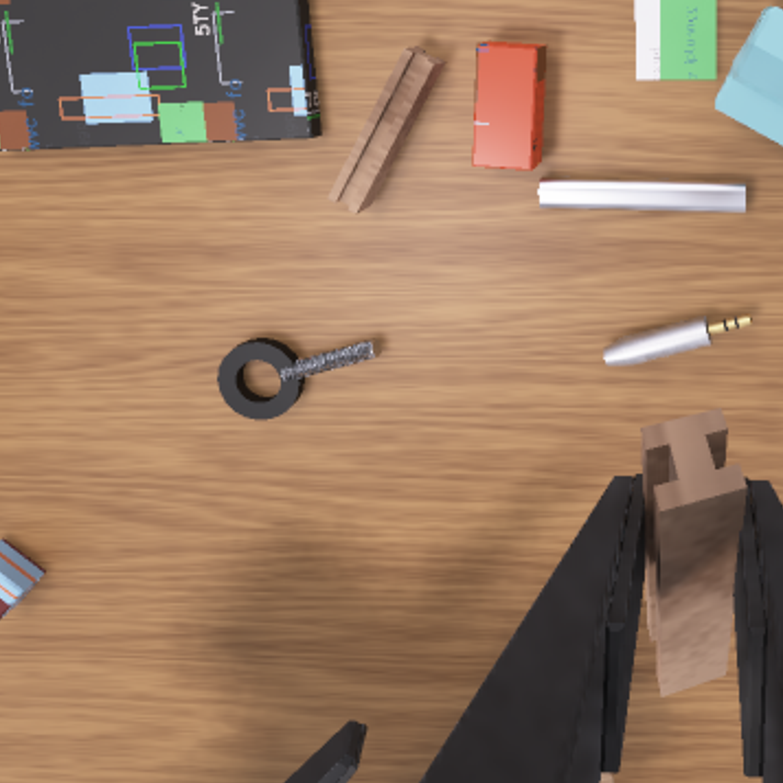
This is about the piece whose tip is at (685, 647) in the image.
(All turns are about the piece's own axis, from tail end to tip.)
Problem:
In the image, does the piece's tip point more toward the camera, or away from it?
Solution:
Away

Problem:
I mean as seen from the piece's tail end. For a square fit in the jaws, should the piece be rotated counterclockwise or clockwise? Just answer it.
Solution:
Clockwise

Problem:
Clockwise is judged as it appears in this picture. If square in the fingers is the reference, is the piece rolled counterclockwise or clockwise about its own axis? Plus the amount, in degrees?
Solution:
Counterclockwise, 17°
